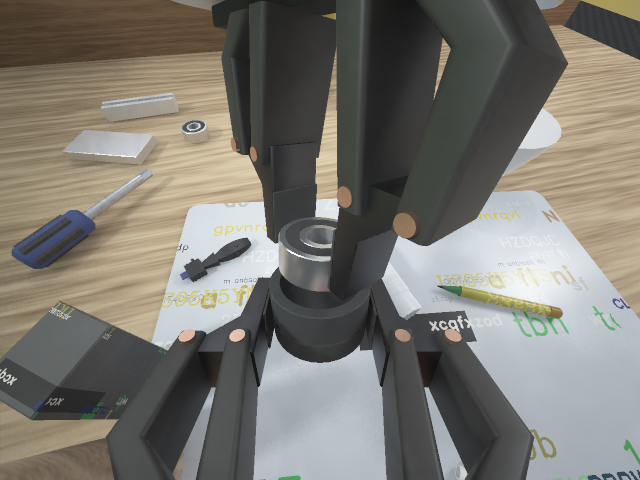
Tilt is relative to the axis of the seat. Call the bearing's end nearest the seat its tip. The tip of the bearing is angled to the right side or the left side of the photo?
It is angled to the left side.
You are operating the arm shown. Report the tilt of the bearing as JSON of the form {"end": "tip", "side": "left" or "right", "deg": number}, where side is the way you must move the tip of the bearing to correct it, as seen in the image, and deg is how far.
{"end": "tip", "side": "right", "deg": 4}
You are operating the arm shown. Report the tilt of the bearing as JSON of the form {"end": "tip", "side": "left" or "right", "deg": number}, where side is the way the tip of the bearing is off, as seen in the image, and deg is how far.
{"end": "tip", "side": "left", "deg": 4}
